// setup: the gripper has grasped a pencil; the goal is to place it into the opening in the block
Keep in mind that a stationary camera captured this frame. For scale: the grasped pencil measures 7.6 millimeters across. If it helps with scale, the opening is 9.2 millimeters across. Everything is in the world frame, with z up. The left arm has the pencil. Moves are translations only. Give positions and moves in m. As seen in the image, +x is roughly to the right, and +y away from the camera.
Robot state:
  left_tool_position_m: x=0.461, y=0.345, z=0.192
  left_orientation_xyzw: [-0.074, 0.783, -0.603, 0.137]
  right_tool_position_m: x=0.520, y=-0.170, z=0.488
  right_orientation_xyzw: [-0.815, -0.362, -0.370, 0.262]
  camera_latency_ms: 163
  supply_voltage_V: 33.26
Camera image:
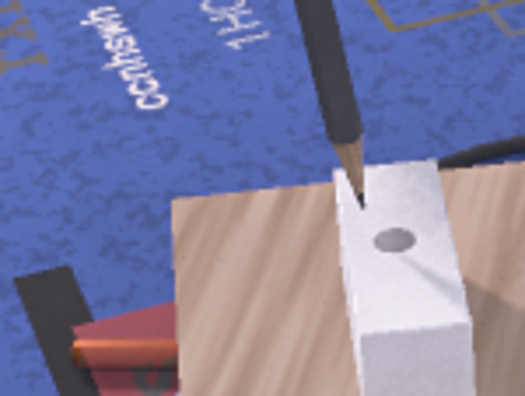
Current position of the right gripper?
x=0.520, y=-0.170, z=0.488
